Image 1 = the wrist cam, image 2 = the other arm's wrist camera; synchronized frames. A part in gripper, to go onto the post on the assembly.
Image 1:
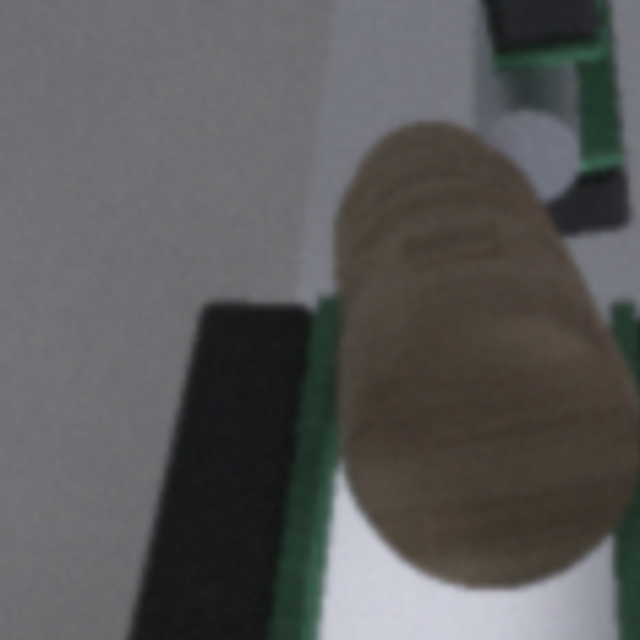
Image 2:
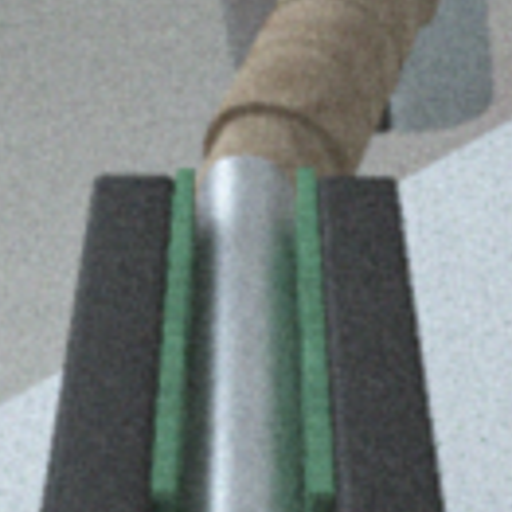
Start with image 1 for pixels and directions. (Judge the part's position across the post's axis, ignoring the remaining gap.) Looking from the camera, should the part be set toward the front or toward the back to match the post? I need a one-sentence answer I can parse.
It should be set toward the front.

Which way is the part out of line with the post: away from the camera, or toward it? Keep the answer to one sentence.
It is out of line away from the camera.

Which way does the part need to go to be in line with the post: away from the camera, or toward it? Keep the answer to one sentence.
It needs to go toward the camera.

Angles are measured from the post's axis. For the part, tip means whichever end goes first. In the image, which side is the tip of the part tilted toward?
Left

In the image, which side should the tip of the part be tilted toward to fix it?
Right

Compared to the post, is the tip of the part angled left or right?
Left.

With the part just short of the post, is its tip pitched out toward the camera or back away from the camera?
Back away from the camera

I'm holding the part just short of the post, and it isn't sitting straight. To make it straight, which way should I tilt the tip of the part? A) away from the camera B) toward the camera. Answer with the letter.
B

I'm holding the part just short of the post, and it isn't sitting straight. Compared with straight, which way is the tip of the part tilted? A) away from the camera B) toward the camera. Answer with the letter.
A

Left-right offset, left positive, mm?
8 mm

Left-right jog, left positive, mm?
-8 mm

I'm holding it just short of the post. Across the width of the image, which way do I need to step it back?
To the right.
